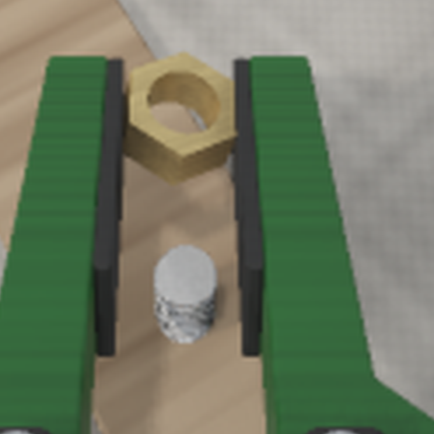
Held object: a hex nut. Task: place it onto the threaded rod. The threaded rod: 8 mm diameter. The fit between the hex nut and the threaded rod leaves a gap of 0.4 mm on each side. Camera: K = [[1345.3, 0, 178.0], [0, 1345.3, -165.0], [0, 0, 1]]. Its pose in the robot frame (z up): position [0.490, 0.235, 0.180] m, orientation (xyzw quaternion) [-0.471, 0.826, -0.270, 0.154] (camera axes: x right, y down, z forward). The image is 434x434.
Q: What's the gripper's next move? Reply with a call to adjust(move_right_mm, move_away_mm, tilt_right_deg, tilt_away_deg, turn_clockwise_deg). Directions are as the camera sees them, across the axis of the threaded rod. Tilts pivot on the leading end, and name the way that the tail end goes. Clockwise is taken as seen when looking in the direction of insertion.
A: adjust(1.5, -13.0, -11, -9, 0)

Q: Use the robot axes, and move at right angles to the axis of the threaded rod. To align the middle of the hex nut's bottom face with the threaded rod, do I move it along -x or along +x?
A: -x

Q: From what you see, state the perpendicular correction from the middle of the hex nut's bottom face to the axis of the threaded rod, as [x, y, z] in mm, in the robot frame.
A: [-12.0, 5.3, 0.0]

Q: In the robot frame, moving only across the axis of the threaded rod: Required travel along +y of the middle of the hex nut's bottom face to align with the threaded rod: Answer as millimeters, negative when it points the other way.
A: 5

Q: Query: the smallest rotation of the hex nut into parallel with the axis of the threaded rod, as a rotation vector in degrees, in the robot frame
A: [-14, -2, 0]
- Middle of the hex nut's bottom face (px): x=173, y=133
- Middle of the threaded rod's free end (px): x=185, y=275
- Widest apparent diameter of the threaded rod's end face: 62 px
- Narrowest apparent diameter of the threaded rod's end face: 61 px
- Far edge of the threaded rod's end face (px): x=185, y=244
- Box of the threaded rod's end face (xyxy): [155, 245, 216, 306]
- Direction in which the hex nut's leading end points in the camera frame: [-0.19, 0.70, 0.69]
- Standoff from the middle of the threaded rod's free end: 13 mm
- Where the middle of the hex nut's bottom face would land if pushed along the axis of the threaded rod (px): x=173, y=174
